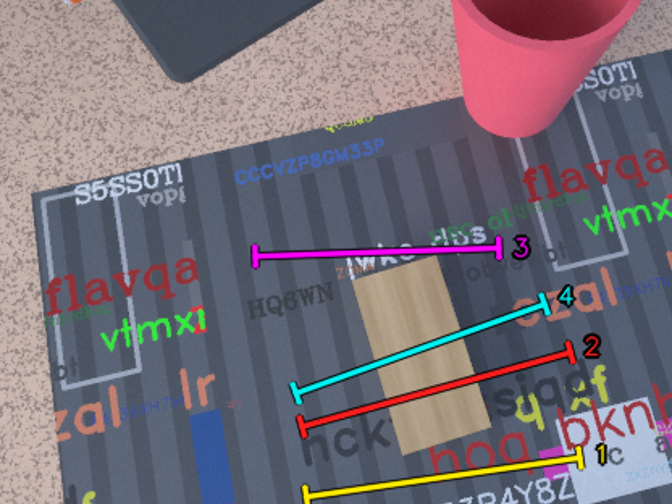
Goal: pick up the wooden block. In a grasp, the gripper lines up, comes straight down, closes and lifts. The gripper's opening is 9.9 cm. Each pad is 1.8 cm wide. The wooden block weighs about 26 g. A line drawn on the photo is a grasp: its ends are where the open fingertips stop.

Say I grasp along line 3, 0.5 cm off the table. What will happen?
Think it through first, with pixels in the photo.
Open fingertips: (255, 256) and (498, 248)
Way in: clear.
The fingers overlap it by 1.4 cm from their tips.
They meet a corner or a slope.
That's too steep for friction to hold.
Answer: It slips out as the fingers close.
